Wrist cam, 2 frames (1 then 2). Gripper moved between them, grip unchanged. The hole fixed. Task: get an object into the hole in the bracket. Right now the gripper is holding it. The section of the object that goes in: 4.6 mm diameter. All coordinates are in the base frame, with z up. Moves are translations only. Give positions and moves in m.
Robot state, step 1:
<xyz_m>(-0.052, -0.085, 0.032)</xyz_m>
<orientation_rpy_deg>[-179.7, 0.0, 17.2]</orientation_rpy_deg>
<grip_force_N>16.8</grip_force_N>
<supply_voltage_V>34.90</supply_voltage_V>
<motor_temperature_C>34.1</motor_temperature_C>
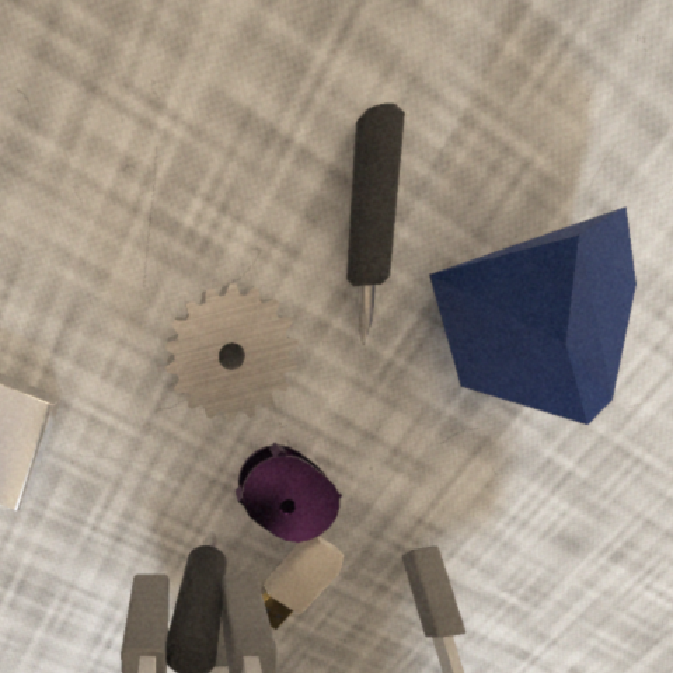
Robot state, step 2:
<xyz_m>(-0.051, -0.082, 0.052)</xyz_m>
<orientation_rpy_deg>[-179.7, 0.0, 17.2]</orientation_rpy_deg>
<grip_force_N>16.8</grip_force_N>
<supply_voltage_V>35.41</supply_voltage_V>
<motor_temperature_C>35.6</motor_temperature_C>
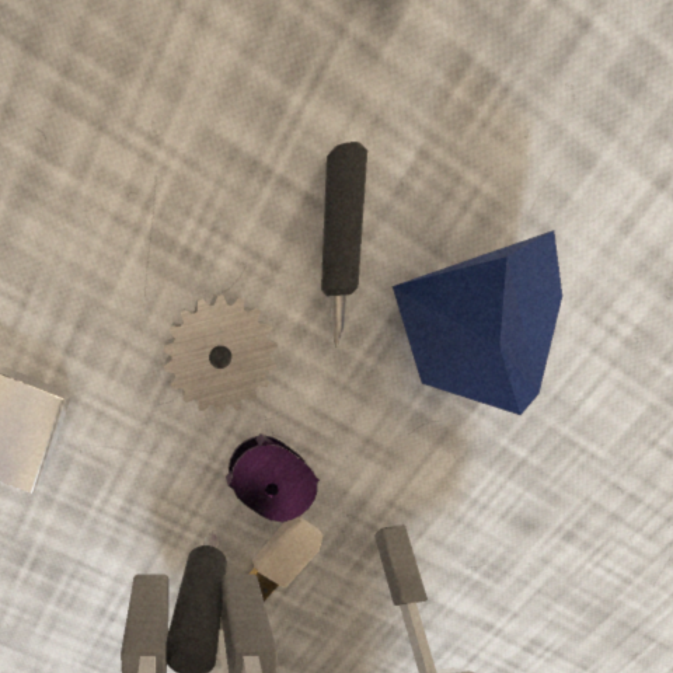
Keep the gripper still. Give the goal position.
(-0.051, -0.082, 0.052)
